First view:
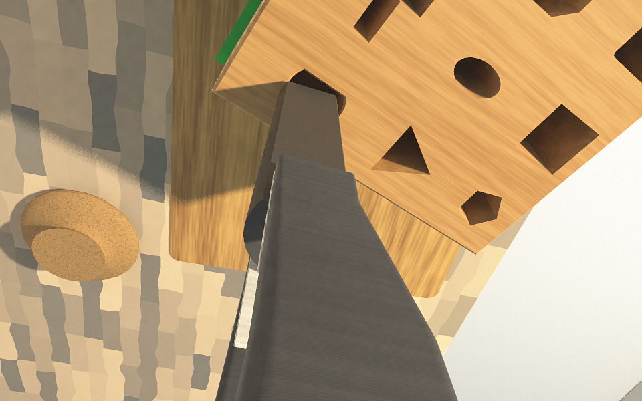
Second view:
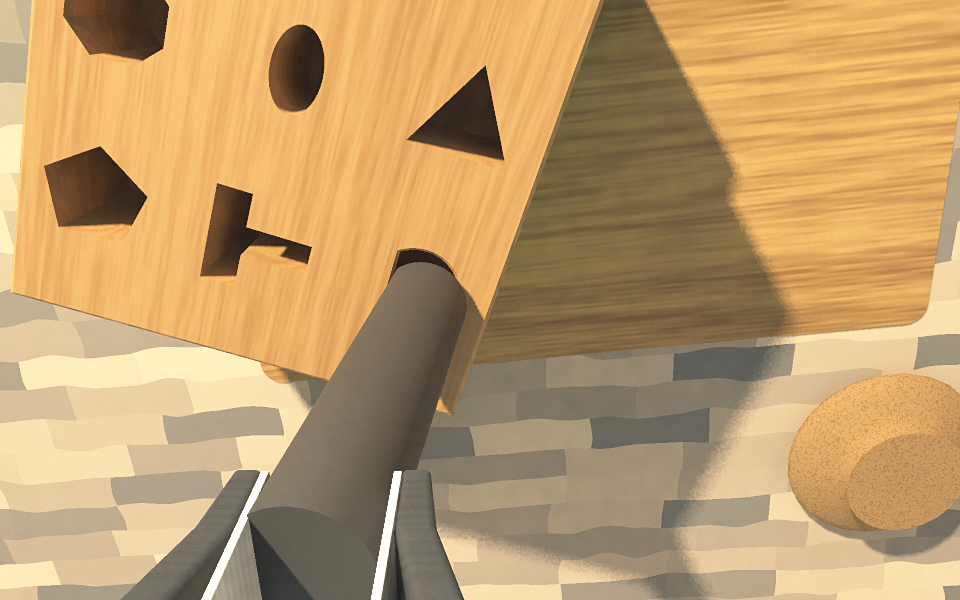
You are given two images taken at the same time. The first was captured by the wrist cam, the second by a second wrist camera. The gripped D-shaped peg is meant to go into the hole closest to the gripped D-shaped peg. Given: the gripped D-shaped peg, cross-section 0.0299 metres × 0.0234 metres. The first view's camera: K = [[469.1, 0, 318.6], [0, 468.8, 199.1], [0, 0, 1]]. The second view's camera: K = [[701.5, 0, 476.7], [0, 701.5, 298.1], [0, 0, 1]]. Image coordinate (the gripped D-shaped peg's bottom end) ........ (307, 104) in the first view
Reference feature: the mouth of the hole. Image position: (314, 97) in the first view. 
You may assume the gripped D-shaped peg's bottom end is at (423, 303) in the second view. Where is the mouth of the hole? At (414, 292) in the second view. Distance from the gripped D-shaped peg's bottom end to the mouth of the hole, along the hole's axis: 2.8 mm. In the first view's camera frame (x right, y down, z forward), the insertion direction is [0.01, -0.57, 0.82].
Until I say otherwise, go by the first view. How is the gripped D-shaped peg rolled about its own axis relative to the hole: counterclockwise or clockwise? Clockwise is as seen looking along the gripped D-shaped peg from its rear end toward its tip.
counterclockwise

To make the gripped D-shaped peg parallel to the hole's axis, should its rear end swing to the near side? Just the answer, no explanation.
no

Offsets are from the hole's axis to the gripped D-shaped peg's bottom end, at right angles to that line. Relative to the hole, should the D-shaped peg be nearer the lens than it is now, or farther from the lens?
Nearer

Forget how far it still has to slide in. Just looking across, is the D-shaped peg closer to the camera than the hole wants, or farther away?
farther away

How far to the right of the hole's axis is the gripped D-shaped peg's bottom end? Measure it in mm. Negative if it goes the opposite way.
-3.4

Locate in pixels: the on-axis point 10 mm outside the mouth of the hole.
(314, 106)

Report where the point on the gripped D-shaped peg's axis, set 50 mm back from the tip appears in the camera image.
(304, 141)

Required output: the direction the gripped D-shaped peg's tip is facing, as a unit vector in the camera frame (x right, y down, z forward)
[0.00, -0.48, 0.88]

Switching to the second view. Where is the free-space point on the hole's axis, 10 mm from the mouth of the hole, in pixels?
(411, 303)

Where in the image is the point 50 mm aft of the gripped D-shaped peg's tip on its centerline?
(389, 376)

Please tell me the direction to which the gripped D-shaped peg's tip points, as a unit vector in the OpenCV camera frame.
[0.12, -0.40, 0.91]

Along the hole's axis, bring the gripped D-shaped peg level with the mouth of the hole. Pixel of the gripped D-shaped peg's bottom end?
(424, 299)

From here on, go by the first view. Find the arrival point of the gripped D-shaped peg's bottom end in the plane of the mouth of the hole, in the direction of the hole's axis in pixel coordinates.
(307, 102)

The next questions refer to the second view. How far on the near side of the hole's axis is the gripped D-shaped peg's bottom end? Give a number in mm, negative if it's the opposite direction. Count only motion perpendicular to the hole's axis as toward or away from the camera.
-2.0

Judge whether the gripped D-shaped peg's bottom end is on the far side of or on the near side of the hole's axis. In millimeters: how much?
far side, 2.0 mm
